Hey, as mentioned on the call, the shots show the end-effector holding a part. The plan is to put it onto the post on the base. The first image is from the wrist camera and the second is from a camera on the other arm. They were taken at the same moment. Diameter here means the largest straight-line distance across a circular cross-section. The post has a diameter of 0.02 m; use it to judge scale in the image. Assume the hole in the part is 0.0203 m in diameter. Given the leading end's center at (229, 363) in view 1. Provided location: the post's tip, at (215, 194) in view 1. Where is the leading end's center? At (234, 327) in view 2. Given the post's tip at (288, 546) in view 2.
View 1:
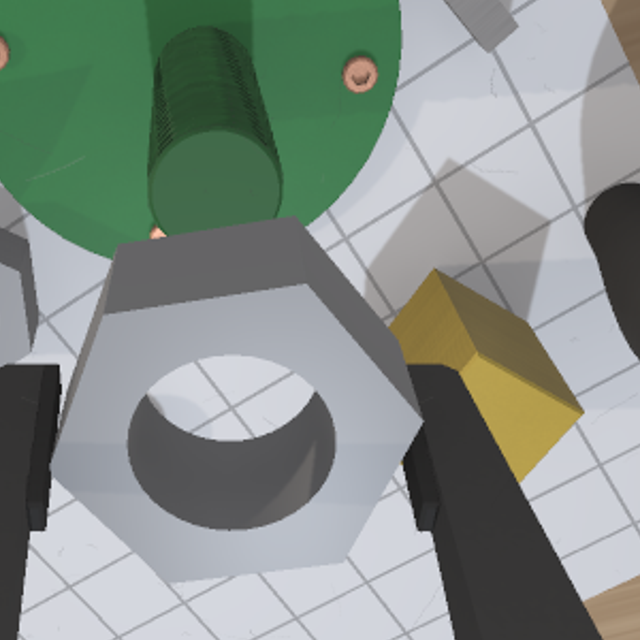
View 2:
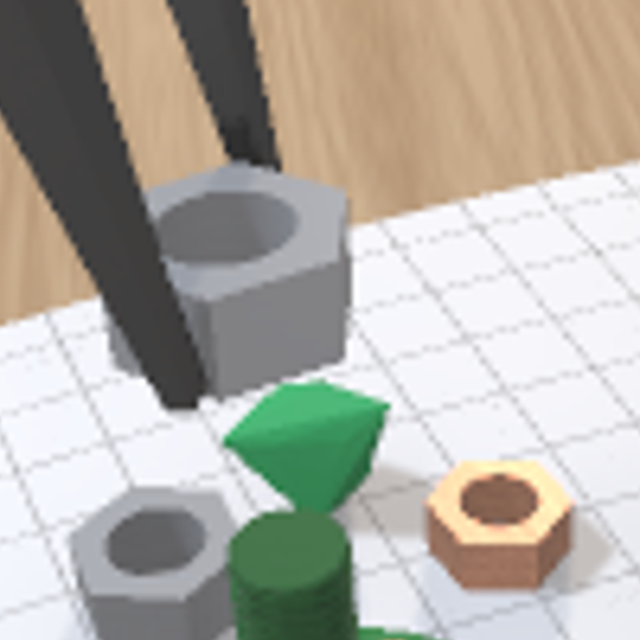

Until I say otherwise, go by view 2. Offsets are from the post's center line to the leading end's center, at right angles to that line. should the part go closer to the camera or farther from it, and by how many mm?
closer to the camera, 1.3 mm

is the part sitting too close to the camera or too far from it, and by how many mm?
too far from the camera, 1.3 mm

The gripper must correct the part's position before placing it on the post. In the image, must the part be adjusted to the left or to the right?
To the right

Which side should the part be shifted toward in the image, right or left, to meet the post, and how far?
Right, 4.1 mm

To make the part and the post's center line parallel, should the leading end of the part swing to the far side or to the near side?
Far side
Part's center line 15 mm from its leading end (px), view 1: (231, 436)
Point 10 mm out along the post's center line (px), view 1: (218, 220)
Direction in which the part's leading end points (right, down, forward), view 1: [0.04, -0.53, 0.85]
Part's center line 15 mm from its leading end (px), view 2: (225, 239)
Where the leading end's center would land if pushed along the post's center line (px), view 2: (261, 543)
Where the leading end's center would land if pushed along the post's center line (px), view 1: (215, 223)

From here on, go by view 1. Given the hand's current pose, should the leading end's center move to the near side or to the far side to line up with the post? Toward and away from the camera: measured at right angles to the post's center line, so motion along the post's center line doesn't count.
Near side

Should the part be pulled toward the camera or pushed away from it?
pulled
